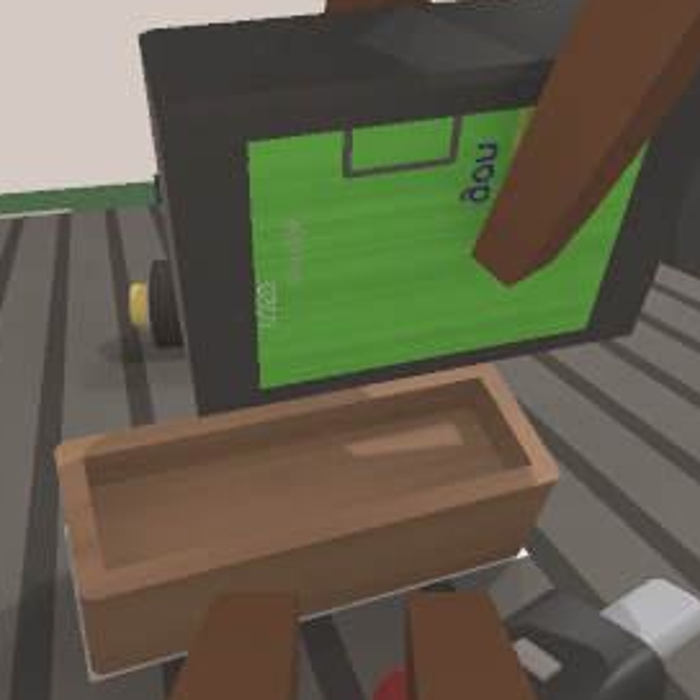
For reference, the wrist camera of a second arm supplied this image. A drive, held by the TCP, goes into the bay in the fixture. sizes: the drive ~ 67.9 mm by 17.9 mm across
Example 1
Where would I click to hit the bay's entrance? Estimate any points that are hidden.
x=316, y=461
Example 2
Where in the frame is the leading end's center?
x=407, y=336
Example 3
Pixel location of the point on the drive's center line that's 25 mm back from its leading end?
x=423, y=211
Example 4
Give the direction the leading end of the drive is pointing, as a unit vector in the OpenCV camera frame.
[-0.04, 0.69, 0.72]
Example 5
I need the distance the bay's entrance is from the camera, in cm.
14.2 cm
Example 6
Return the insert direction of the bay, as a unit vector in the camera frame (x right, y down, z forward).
[-0.14, 0.71, 0.70]
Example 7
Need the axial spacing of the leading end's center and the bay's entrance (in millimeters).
19.0
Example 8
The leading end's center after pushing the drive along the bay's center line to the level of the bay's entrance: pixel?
x=387, y=414
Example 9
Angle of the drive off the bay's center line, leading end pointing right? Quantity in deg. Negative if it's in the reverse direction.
5
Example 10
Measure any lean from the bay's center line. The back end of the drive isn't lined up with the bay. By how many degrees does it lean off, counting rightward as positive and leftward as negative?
-5°
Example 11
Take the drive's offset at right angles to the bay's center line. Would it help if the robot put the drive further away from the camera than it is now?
No
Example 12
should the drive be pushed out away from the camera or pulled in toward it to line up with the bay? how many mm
pulled in toward the camera, 13.0 mm
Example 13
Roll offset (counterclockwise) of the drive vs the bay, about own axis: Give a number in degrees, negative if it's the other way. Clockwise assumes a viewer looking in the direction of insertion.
-5
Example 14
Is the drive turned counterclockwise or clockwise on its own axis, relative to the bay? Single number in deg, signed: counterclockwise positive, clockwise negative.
-5
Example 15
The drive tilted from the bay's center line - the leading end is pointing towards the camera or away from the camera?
Away
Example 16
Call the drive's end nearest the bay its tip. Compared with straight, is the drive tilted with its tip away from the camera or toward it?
It's tilted with its tip away from the camera.
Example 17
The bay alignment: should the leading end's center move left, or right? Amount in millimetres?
9.8 mm left
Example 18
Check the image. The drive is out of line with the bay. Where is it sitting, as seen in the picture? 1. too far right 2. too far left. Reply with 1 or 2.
1
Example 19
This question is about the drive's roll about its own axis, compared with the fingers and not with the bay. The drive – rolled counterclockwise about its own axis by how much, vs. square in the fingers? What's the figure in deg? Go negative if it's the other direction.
-26
